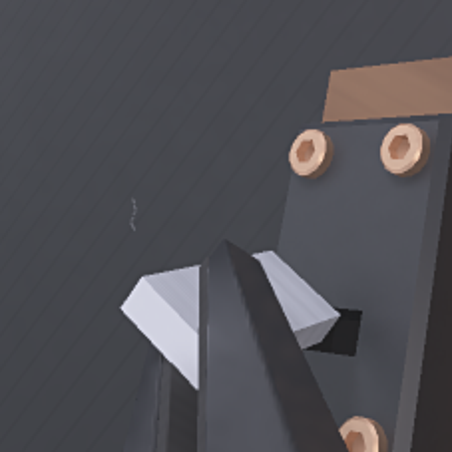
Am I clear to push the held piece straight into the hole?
No. Tilt the held piece's back end 15° toward the top of the picture and 21° away from the viewer, pivoting on its tip. Turn it 37° anticlockwise, as seen from its back end. Shift the held piece 3 mm toward the bottom of the picture and 1 mm away from the viewer. Then slide it straight in.
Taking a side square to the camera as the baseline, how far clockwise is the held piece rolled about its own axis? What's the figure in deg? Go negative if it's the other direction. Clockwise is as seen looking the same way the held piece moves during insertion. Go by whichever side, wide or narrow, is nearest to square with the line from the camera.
-34
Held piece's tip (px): [295, 295]
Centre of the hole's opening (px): [320, 328]
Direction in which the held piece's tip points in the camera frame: [0.51, 0.09, 0.85]
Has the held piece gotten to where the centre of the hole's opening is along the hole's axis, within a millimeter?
No
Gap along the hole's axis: 7 mm
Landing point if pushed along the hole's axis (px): [330, 307]
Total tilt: 26°
